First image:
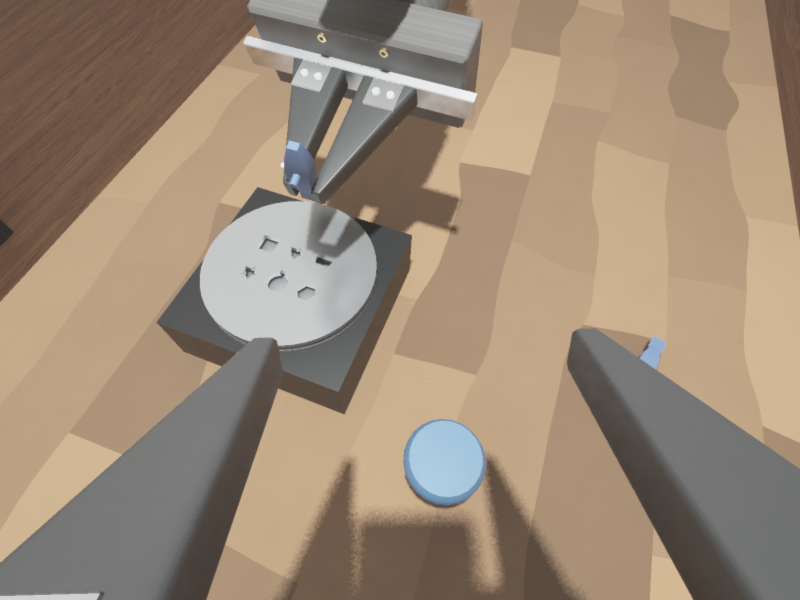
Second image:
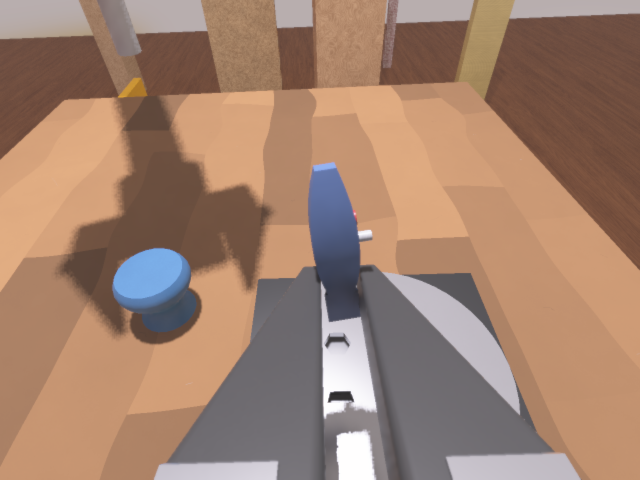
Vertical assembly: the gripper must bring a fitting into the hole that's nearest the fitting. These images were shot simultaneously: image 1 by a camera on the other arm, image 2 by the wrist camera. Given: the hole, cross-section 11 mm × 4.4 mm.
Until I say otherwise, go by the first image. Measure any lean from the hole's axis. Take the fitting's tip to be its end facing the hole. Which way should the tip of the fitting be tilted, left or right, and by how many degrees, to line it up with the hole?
Left, 2.8 degrees
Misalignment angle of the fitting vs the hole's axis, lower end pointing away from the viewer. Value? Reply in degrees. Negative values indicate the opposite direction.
+14.8
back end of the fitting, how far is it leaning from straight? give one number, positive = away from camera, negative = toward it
-14.8°
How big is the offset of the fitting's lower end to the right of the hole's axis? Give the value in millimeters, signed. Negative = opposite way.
0.0
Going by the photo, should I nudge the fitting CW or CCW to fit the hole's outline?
Nudge it 5.5° CW.
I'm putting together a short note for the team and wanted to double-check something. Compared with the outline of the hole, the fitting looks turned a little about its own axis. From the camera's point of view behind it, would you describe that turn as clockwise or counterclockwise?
Counterclockwise
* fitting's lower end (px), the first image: (309,197)
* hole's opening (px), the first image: (323,262)
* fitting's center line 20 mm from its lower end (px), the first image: (303,177)
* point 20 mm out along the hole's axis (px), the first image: (319,242)
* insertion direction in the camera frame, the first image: [-0.02, 0.51, 0.86]
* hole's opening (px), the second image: (340,396)
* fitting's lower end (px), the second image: (344,316)
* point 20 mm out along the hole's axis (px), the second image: (341,375)
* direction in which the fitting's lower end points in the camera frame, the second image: [0.13, 0.85, 0.51]
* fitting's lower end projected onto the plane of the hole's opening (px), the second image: (340,396)
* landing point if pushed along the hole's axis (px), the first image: (323,262)
